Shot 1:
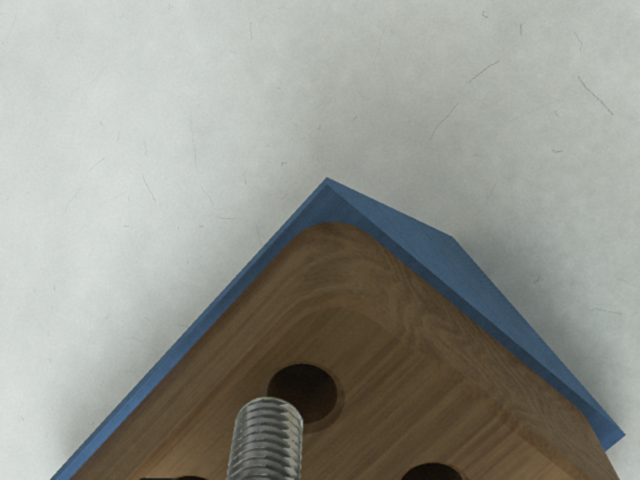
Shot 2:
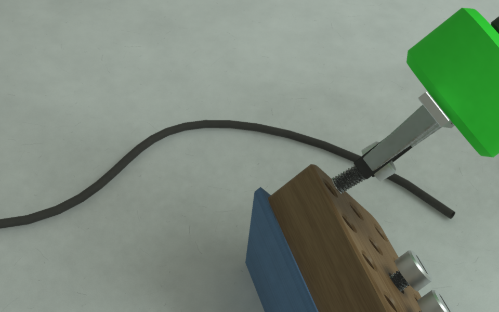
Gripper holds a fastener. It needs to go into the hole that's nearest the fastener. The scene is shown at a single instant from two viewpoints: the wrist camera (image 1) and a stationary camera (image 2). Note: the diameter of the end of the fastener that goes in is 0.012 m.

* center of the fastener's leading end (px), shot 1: (269,421)
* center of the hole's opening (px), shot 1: (301,398)
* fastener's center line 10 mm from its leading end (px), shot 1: (265,463)
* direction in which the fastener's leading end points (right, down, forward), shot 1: [0.01, -0.48, 0.88]
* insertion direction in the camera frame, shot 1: [0.00, -0.37, 0.93]
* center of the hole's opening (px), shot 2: (330,187)
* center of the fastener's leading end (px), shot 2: (336,186)
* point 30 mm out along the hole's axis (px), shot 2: (367,159)
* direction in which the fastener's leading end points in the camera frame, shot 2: [-0.82, 0.51, 0.25]
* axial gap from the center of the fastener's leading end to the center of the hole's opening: 4.7 mm
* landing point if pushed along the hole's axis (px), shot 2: (330,190)
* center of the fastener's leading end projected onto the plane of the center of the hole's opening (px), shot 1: (271,406)
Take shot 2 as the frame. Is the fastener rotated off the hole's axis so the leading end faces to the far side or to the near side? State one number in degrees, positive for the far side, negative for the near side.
1
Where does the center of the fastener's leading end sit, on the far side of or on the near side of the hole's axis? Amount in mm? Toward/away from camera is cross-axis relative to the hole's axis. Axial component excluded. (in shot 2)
near side, 5.6 mm
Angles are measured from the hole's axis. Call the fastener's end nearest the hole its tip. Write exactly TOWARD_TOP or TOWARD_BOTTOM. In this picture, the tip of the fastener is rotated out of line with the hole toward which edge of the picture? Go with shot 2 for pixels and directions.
TOWARD_TOP
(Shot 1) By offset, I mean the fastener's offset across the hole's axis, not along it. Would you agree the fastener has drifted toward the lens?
No
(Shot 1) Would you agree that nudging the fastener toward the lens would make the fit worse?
No
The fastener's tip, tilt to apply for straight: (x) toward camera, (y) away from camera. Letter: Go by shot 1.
y
